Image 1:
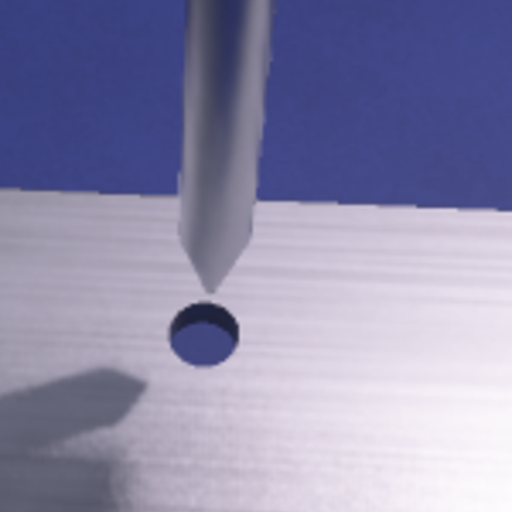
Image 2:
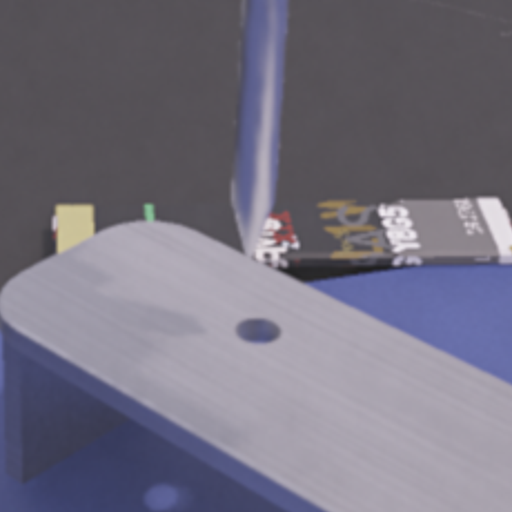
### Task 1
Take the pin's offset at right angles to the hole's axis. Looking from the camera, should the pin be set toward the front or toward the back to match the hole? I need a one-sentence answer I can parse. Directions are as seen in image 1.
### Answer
It should be set toward the back.

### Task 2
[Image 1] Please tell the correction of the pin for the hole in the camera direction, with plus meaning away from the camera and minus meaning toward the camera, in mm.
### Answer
+2 mm

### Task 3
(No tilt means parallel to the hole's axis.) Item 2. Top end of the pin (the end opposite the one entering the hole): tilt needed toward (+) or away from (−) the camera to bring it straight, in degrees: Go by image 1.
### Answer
3°

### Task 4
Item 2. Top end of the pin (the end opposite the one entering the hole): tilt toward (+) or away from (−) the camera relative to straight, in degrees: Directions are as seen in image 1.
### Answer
-3°
